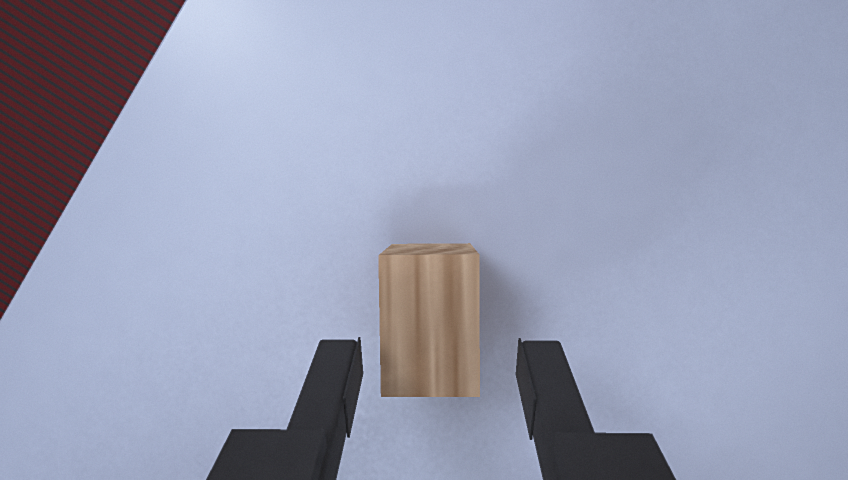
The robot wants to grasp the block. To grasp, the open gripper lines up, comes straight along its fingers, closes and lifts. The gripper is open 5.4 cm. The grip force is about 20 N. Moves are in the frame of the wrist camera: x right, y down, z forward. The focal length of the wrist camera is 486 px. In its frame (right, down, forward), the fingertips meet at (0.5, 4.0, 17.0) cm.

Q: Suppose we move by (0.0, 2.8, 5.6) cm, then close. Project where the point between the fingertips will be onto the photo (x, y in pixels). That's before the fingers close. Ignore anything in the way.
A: (436, 387)

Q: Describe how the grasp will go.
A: The fingers miss it, and close on air.

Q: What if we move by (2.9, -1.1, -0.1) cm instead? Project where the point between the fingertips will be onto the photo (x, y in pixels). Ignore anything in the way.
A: (521, 325)

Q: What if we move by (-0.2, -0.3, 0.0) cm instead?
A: (432, 348)

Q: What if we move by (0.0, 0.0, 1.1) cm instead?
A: (438, 349)
